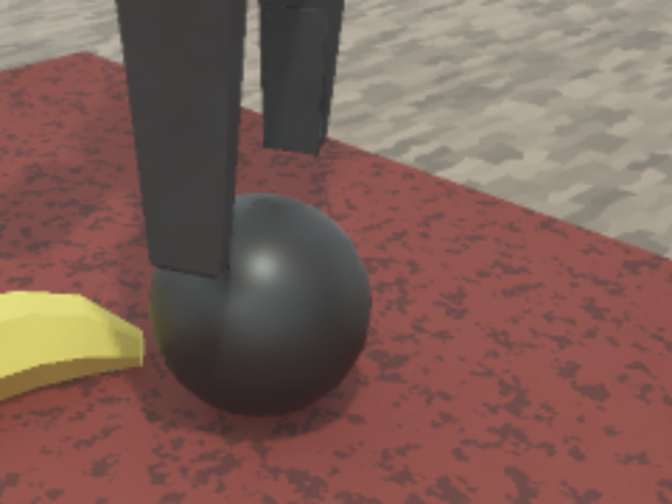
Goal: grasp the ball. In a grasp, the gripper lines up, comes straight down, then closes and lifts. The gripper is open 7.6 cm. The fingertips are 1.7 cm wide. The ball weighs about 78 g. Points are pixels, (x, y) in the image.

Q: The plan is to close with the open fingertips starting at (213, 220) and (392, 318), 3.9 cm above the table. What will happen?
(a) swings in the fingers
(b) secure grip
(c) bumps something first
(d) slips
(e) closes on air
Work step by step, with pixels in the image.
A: Way in: clear.
The fingers overlap it by 2.3 cm from their tips.
Width at the pads: 5.8 cm
Once gripped, the pads press on it about 15° from head-on.
Weight: about 78 g
Center of mass: (259, 305), 1.3 cm horizontally from the middle of where it's gripped
The pads can hold that.
Answer: b
